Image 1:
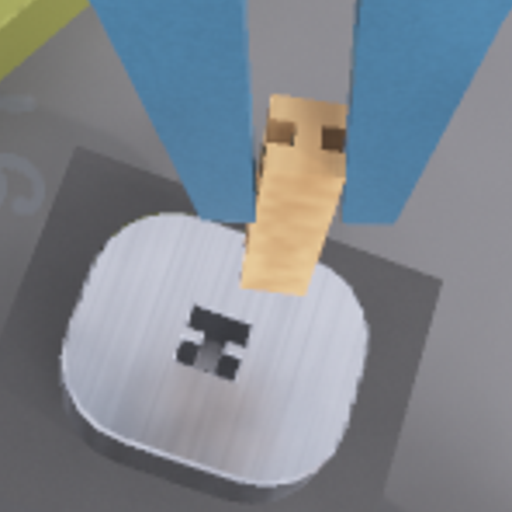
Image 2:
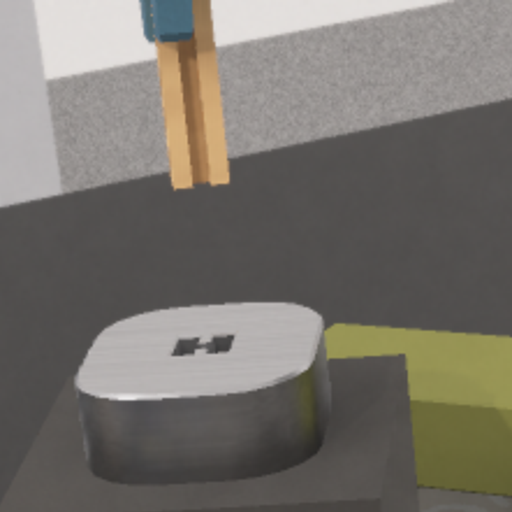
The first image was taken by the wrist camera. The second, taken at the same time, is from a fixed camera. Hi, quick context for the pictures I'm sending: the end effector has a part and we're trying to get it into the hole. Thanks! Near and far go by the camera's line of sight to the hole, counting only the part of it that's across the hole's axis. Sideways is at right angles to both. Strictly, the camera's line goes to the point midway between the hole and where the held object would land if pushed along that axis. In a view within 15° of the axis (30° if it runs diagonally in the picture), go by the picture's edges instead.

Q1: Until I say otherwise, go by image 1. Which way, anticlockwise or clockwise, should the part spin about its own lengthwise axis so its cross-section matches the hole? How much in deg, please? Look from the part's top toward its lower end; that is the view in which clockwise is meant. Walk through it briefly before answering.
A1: Across its lower end, its midline runs from [242, 257] to [307, 265]
Matched to the hole, that would run from [244, 251] to [306, 272]
So it's rolled about 12° anticlockwise
Answer: 12 degrees clockwise

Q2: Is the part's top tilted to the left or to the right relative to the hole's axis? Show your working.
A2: Lower end at [275, 261]
30 mm back along its center line: [307, 140]
If it were straight, that would be at [326, 147]
The difference has a component of 20.0 px to the left
At about 10.17 px/mm, that's 20.0 / 10.17 = 2.0 mm
Its top leans asin(2.0 / 30) = 4° that way, so its lower end points to the right
Answer: left

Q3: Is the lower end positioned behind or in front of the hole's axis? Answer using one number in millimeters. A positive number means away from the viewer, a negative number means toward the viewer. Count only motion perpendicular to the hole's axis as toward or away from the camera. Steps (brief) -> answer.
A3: Image 1: lower end at [275, 261], hole at [214, 341]
Image 2: lower end at [200, 181], hole at [202, 344]
Let g be the gap along the axis, d the offset away from image 1's camera, and s the offset to the right in image 1
s ≈ 3.4 mm
In image 1 it looks 11.8 mm out along the axis: 0.34 g + 0.94 d - 0.03 s = 11.8
In image 2 it looks 23.1 mm out along the axis: 0.95 g - 0.07 d - 0.3 s = 23.1
Solving: g = 25.6 mm, d = 3.4 mm
Answer: 3.4

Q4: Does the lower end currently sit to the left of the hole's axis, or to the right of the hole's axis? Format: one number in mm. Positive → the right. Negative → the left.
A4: 3.4
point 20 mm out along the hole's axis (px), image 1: [233, 291]
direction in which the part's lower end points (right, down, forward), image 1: [-0.14, 0.27, 0.95]
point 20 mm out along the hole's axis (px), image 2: [186, 213]
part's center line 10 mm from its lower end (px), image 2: [192, 111]
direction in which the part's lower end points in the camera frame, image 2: [0.09, 0.93, 0.36]
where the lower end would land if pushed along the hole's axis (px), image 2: [221, 350]
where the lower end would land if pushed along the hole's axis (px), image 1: [245, 329]

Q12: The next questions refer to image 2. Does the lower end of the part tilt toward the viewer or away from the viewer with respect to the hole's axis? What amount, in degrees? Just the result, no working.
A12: 4 degrees toward

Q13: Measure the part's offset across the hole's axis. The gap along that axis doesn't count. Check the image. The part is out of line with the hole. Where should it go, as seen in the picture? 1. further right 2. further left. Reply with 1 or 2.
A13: 2

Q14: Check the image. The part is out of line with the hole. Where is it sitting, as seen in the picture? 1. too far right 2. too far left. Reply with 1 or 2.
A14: 1
